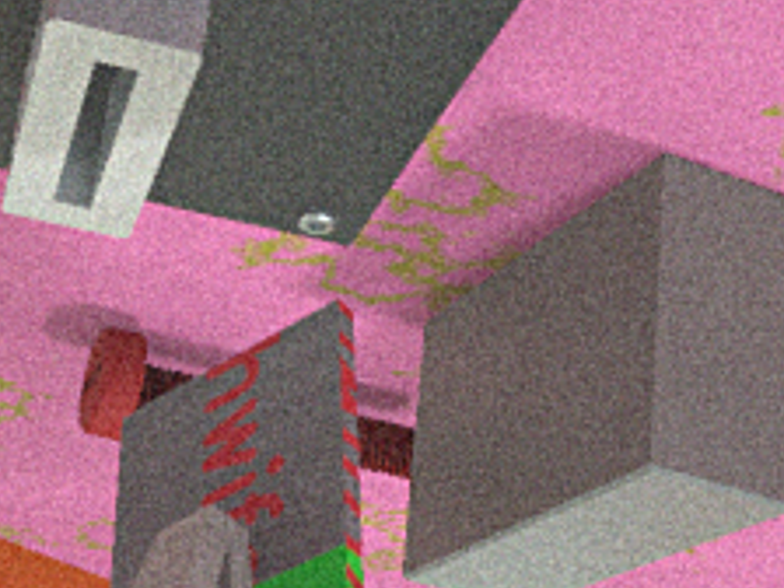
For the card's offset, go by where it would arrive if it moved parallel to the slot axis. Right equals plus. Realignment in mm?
-15 mm
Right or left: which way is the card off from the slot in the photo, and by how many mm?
Right, 15 mm
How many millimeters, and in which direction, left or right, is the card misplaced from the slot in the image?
15 mm, right
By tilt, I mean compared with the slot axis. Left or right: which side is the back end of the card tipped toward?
Right
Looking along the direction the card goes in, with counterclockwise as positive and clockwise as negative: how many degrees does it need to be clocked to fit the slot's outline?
36°
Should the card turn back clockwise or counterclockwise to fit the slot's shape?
counterclockwise
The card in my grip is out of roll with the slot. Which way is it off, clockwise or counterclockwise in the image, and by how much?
Clockwise, by 36°.
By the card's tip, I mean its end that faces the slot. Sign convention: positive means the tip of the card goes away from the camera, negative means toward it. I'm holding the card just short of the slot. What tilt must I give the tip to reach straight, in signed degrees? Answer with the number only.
-21
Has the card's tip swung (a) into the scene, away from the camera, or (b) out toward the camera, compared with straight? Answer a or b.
a
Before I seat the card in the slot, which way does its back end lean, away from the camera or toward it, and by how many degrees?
Toward the camera, by 21 degrees.
